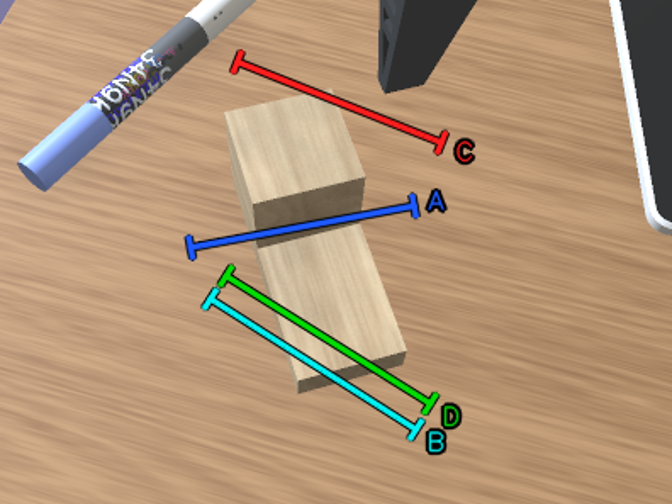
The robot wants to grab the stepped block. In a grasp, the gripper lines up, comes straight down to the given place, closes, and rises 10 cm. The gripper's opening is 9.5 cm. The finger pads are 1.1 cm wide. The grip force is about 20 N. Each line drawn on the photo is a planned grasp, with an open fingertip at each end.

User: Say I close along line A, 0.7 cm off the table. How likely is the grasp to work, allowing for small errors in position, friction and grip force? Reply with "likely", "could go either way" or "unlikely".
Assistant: likely
